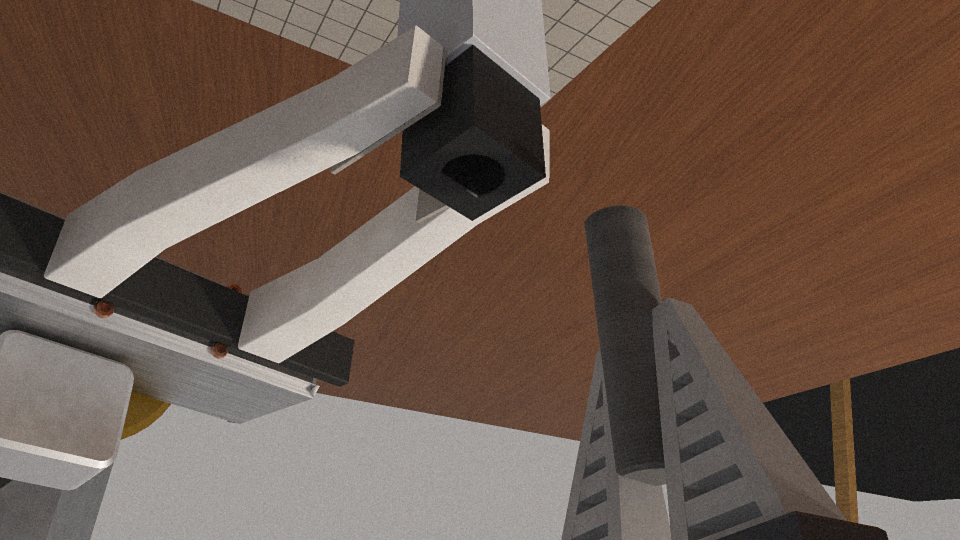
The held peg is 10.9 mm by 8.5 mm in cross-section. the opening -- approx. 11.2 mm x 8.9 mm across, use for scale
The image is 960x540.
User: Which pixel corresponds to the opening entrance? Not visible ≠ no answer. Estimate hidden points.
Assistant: x=473, y=177
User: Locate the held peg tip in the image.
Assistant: x=614, y=221
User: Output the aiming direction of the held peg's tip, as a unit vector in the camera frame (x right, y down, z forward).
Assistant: [-0.04, -0.86, 0.51]
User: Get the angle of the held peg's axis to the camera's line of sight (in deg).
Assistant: 56.8°
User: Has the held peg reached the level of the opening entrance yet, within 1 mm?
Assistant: no
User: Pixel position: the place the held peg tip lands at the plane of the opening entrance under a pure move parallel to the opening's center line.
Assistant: x=608, y=180
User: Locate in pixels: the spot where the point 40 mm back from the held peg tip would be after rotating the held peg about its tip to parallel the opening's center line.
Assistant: x=646, y=447
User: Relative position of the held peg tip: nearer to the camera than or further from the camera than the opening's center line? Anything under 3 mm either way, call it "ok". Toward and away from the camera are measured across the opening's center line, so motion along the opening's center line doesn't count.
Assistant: further
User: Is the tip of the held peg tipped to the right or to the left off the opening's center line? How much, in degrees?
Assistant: left, 0.9°
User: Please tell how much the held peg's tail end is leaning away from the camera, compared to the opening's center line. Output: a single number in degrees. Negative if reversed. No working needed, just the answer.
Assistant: 2.9
